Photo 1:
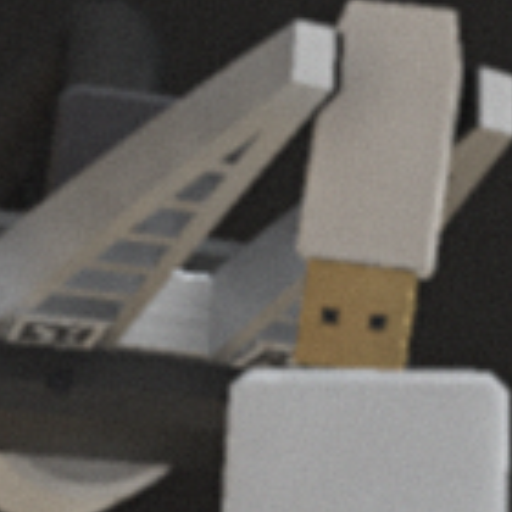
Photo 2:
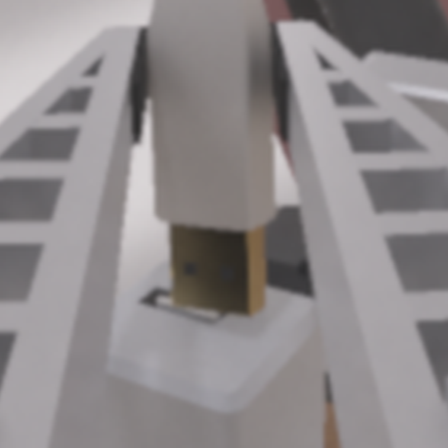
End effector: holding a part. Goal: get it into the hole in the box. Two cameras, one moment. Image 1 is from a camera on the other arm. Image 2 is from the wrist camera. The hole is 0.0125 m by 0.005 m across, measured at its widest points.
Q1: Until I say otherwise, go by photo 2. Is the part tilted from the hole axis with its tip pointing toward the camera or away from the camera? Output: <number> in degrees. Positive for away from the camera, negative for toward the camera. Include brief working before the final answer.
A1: If it were straight, the part would be seen about 57° from end-on
It's seen about 71° from end-on
Its back end leans 71 - 57 = 14° away from the camera, so its tip points toward the camera
So: -14

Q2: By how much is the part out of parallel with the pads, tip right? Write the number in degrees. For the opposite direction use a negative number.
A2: 1

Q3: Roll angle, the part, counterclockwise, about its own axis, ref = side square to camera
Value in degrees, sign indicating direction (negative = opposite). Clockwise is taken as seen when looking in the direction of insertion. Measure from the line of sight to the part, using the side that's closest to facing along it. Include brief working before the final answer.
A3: Across its tip, its midline runs from [179, 301] to [259, 313]
Square to the camera, that would run from [173, 308] to [264, 305]
So it's rolled about 29° clockwise
So: -29

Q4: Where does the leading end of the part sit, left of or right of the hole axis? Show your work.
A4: Tip at [218, 307], hole at [184, 305]
Gap along the axis ≈ 3.0 mm
Pushed straight in, it lands at [219, 326]
Its miss has a component of 34.1 px right
Scale that way ≈ 7.38 px/mm
Offset = 34.1 / 7.38 = 4.6 mm
So: Right

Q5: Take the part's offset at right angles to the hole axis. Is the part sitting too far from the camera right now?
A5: No

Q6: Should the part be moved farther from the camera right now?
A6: Yes

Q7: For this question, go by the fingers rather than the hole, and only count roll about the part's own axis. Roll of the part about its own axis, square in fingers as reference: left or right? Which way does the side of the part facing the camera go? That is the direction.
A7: Left

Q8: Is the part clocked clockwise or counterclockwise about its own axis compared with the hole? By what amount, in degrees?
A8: 2° counterclockwise
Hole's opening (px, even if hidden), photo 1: [407, 393]
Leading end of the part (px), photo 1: [348, 371]
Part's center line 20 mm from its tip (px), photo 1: [374, 197]
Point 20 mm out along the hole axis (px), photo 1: [413, 223]
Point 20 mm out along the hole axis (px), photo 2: [177, 175]
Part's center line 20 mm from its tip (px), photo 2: [212, 159]
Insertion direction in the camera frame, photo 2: [0.03, 0.94, 0.34]
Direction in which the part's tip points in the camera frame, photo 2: [0.04, 0.99, 0.10]
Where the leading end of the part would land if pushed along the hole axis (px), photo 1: [347, 397]
